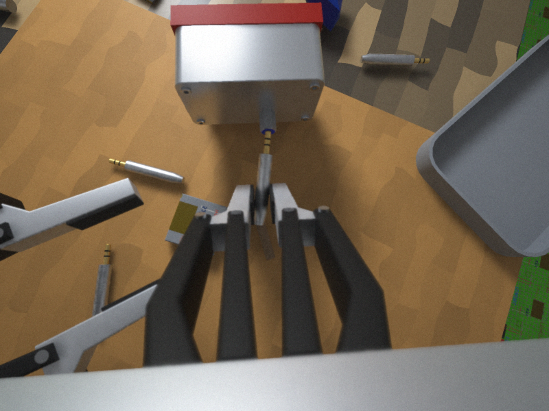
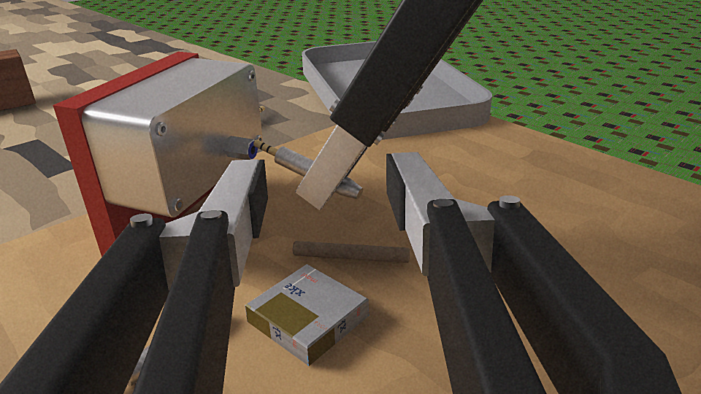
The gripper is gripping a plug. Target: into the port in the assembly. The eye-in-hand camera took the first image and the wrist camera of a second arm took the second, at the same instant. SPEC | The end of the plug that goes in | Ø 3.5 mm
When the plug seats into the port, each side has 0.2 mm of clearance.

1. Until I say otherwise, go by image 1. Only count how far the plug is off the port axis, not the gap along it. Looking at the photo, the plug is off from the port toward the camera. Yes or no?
Yes
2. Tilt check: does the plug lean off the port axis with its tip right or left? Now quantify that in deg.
9 degrees right
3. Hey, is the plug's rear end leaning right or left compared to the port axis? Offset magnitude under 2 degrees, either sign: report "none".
left
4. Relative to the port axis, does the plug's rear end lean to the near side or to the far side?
far side
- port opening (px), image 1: x=268, y=131
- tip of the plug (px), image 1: x=268, y=131
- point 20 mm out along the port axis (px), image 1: x=270, y=163
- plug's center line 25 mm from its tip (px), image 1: x=264, y=173
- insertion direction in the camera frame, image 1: [-0.06, -0.98, 0.18]
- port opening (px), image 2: x=253, y=150
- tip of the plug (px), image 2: x=255, y=142
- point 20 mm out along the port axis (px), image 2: x=291, y=156
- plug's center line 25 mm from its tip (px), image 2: x=300, y=164
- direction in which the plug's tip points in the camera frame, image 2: [-0.85, -0.42, 0.31]
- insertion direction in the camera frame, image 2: [-0.93, -0.17, 0.32]
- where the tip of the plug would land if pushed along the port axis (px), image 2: x=251, y=142
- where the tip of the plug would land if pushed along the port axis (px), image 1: x=268, y=128
